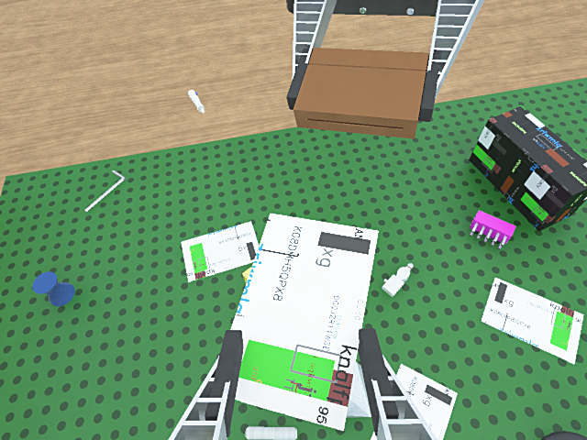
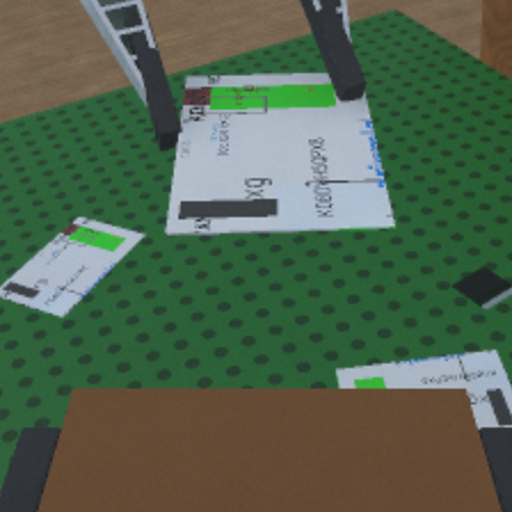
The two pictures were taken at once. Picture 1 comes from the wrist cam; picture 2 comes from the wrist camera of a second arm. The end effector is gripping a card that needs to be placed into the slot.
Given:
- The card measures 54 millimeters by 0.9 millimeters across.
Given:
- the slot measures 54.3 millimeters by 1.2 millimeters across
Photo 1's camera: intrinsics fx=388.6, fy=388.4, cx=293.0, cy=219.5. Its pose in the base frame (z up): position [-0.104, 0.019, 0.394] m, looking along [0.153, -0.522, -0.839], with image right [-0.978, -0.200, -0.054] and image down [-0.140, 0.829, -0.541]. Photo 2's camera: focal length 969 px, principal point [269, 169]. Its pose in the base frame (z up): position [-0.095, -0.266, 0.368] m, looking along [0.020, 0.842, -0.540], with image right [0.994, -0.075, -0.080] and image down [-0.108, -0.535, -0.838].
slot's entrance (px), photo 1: [353, 124]
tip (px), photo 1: [322, 222]
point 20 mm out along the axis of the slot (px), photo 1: [346, 153]
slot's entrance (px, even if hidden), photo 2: [269, 423]
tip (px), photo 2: [280, 230]
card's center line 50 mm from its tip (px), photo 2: [275, 130]
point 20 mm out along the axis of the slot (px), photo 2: [269, 355]
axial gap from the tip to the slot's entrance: 64 mm
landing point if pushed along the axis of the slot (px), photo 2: [284, 408]
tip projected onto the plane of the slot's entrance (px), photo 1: [348, 119]
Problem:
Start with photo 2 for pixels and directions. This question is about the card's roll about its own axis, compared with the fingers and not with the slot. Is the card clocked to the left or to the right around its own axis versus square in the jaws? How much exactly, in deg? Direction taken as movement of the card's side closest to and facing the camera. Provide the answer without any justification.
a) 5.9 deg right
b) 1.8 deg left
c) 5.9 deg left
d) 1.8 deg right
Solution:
a
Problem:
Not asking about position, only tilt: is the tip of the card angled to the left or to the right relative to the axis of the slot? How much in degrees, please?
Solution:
right, 0.8 deg
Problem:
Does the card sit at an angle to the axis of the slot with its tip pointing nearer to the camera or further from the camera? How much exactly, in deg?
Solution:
further, 5.2 deg
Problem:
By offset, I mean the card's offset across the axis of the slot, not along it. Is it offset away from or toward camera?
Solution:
Toward
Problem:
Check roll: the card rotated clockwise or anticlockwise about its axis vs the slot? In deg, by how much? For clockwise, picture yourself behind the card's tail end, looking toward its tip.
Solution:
clockwise, 1.4 deg
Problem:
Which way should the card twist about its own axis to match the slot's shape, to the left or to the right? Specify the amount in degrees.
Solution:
right, 1.4 deg
